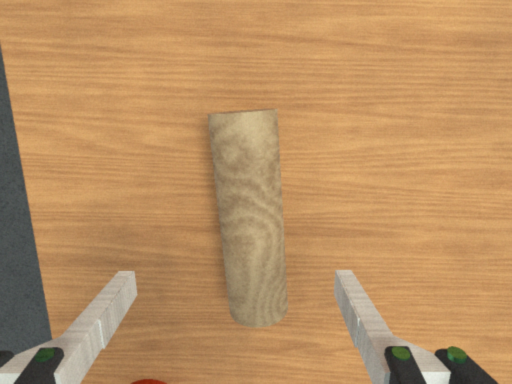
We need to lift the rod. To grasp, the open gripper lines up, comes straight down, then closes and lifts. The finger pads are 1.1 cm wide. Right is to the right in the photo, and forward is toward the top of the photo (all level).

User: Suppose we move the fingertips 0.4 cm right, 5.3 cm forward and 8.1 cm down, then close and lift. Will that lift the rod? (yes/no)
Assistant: yes
